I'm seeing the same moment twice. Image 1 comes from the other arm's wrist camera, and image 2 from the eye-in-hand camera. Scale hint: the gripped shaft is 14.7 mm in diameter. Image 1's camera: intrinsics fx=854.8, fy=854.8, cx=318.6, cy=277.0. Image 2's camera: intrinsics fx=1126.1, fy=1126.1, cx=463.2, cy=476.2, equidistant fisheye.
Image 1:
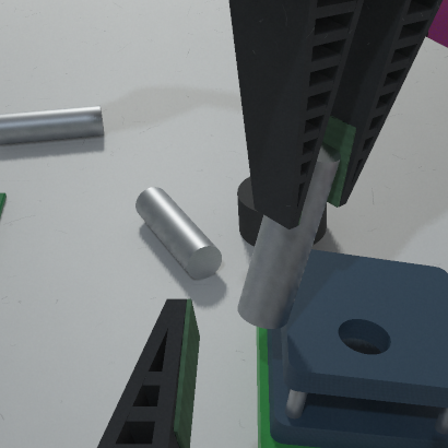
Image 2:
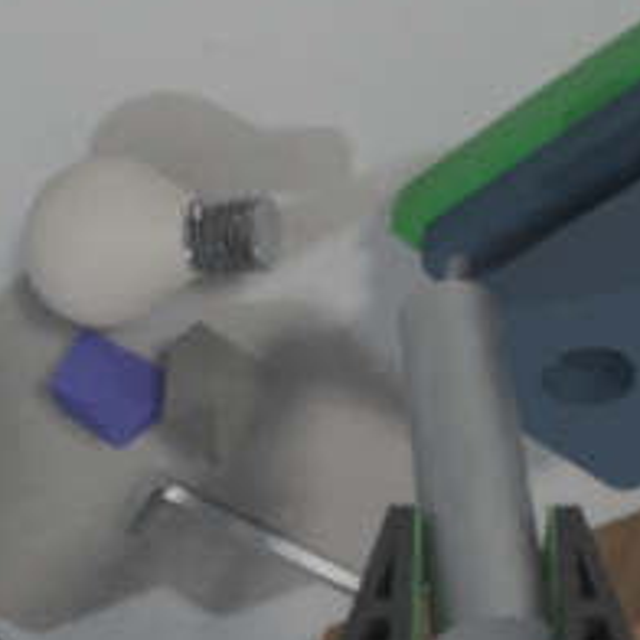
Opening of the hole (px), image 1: (364, 336)
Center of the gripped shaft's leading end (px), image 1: (263, 313)
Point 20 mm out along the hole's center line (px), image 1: (382, 281)
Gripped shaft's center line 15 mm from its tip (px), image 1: (276, 268)
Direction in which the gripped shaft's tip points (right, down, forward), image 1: [-0.28, 0.83, 0.49]
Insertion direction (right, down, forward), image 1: [-0.21, 0.80, 0.57]
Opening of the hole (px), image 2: (588, 378)
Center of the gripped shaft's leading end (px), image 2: (449, 314)
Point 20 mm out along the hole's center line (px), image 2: (597, 483)
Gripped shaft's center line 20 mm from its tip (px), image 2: (464, 428)
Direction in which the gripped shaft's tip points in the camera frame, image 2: [-0.11, -0.84, 0.53]
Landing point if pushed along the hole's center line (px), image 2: (449, 289)
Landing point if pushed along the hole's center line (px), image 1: (260, 326)

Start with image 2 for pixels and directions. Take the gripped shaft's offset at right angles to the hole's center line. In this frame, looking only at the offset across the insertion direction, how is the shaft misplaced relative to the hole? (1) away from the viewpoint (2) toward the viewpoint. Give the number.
2
